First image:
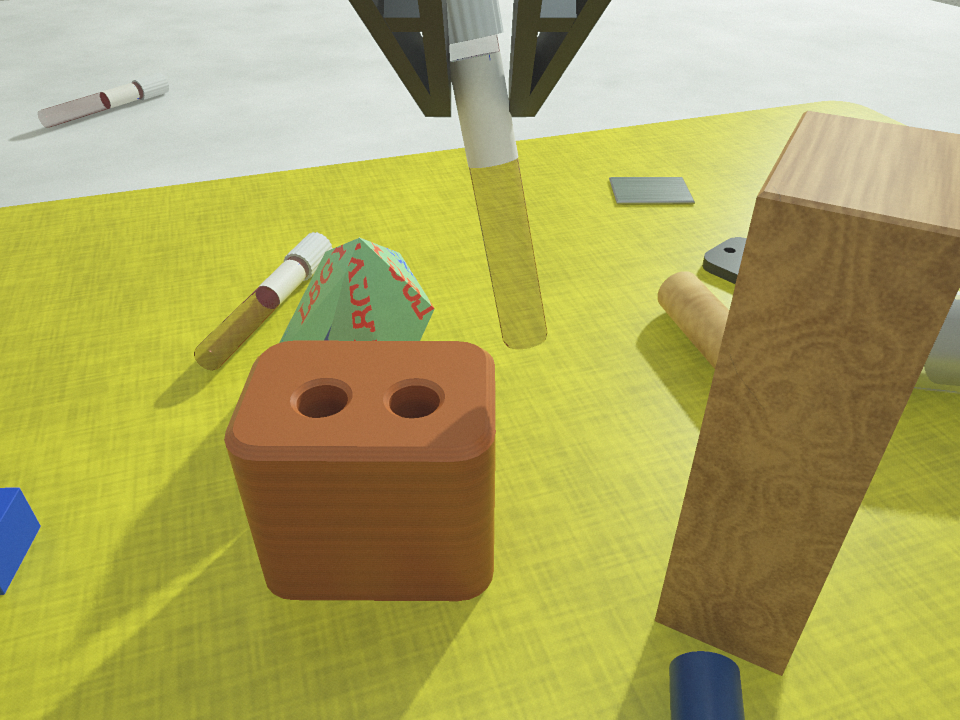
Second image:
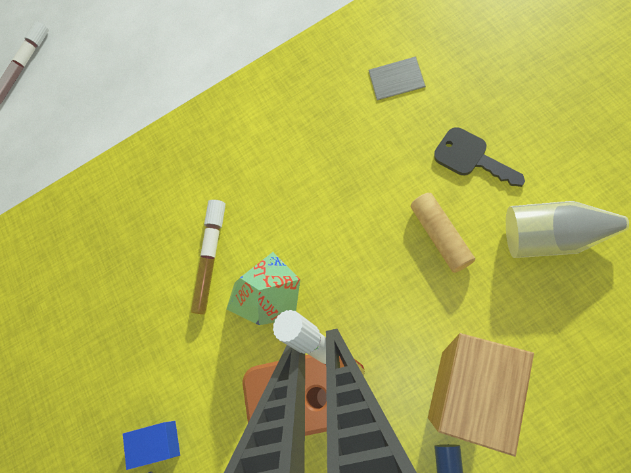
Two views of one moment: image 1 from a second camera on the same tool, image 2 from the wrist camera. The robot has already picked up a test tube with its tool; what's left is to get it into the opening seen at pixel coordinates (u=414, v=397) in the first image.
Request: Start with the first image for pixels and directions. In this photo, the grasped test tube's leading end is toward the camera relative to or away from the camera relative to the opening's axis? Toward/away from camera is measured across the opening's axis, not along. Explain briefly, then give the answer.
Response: Tip at (525, 340), opening at (414, 397)
Gap along the axis ≈ 8.0 mm
Pushed straight in, it lands at (524, 374)
Its miss has a component of 21.3 px away from the camera
Scale that way ≈ 3.45 px/mm
Offset = 21.3 / 3.45 = 6.2 mm
Answer: Away
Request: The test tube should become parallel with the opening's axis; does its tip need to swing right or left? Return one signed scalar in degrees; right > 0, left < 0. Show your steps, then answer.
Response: Tip at (525, 340)
50 mm back along its center line: (472, 48)
If it were straight, that would be at (538, 54)
The difference has a component of 61.8 px left
At about 6.76 px/mm, that's 61.8 / 6.76 = 9.1 mm
Its back end leans asin(9.1 / 50) = 10° that way, so its tip points right
Answer: -10
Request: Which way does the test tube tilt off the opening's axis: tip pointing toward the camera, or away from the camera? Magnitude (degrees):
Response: Toward, 13°
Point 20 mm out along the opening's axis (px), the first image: (407, 305)
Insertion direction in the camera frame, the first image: [0.00, 0.79, 0.61]
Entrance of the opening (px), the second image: (316, 397)
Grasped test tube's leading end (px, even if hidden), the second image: (356, 372)
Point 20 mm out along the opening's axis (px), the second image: (307, 398)
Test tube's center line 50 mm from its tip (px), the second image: (308, 339)
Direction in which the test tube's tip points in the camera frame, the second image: [0.39, 0.44, 0.81]
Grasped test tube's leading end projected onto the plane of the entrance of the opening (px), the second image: (357, 372)
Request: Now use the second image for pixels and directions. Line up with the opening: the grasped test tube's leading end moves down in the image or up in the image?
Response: Down
